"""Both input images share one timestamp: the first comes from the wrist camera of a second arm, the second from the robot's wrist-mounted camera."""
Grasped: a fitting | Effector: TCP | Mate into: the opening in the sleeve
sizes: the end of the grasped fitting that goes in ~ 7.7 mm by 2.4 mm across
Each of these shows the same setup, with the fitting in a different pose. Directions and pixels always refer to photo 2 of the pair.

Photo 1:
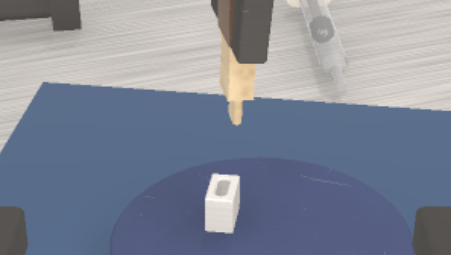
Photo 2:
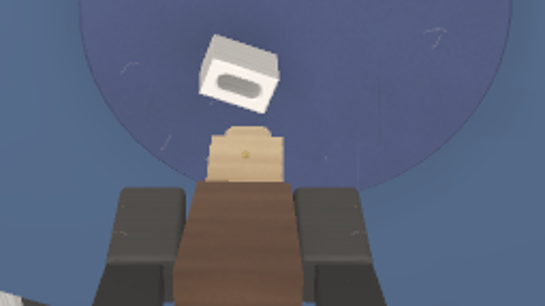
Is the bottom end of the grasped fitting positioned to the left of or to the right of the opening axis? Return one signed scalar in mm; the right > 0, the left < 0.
+1.5
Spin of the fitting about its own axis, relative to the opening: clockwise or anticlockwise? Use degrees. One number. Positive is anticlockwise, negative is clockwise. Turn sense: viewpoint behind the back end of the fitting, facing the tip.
+20
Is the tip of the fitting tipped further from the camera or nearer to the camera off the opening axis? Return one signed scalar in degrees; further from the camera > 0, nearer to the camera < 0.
+3

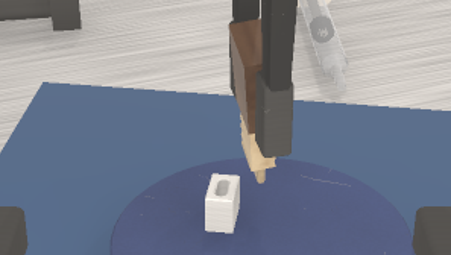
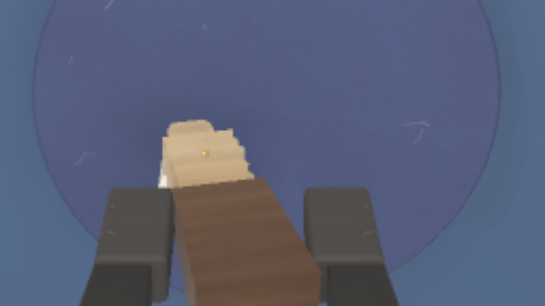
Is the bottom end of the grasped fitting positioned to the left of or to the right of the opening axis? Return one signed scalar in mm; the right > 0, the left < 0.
-3.0
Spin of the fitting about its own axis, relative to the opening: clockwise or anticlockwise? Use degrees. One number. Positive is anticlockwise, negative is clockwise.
+22
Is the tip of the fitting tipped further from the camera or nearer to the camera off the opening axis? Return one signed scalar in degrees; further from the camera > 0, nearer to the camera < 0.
-4

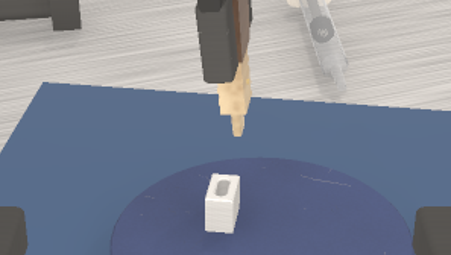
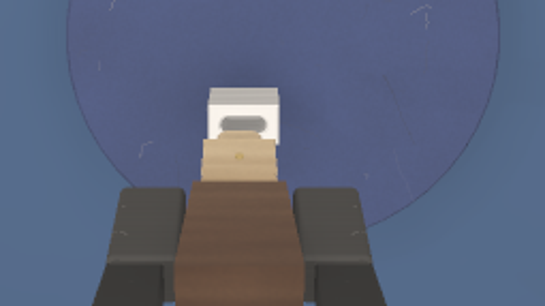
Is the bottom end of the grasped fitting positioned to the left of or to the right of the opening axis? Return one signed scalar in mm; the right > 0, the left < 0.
-0.6
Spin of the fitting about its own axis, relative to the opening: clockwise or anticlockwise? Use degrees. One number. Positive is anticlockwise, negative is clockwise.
0
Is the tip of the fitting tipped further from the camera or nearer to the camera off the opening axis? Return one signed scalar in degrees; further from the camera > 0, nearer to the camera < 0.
-5

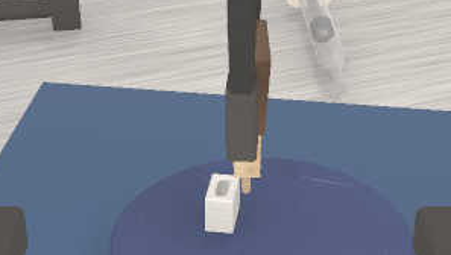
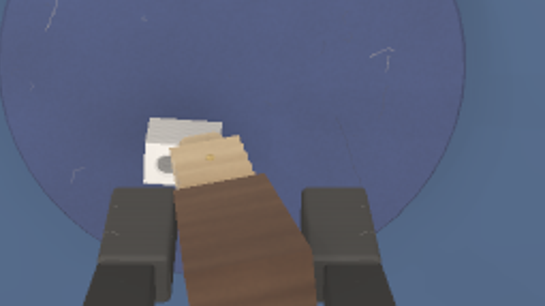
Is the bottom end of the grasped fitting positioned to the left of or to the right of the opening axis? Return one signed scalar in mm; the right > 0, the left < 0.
+2.7
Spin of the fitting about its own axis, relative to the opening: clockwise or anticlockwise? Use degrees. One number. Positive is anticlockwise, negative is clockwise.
+11
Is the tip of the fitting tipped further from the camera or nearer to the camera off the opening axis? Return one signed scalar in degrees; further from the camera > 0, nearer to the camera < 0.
+2

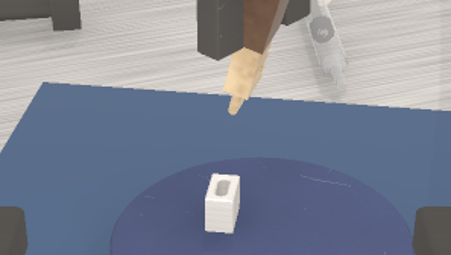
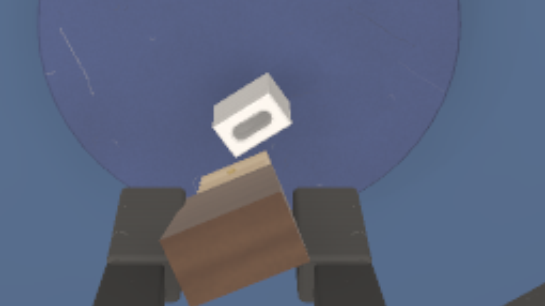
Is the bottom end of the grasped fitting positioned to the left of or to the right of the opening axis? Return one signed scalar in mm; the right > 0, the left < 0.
-1.9
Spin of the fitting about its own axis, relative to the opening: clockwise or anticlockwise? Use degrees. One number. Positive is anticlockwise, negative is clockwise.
-11
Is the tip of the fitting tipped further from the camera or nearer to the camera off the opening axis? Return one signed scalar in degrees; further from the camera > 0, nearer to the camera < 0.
+16
